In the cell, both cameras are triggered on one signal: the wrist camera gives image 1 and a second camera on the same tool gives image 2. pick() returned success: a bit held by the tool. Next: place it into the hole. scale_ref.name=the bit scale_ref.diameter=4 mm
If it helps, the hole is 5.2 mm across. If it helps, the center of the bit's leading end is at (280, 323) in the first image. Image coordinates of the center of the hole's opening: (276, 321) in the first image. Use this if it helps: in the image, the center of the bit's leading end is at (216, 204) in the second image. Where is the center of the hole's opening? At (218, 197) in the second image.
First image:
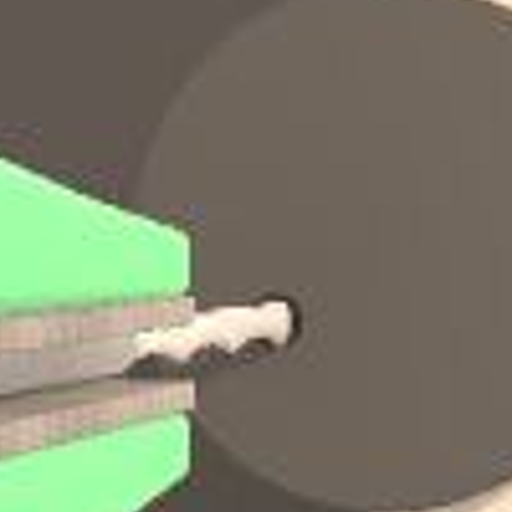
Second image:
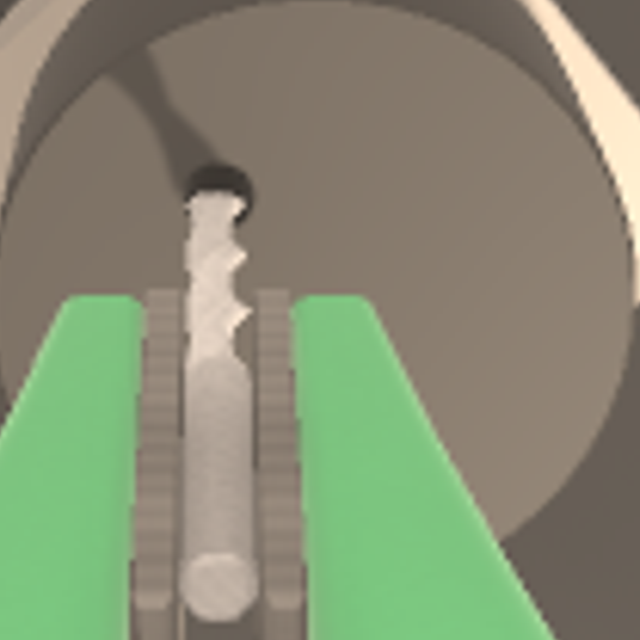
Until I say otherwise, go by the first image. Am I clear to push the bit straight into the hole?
Yes. It's lined up and straight, so push it straight in.
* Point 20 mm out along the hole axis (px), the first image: (178, 335)
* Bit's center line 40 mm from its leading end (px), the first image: (58, 354)
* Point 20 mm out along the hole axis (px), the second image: (219, 301)
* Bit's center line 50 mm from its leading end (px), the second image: (218, 520)
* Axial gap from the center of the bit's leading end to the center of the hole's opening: 0.2 mm
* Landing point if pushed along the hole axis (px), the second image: (216, 203)
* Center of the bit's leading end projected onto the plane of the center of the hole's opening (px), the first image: (281, 323)
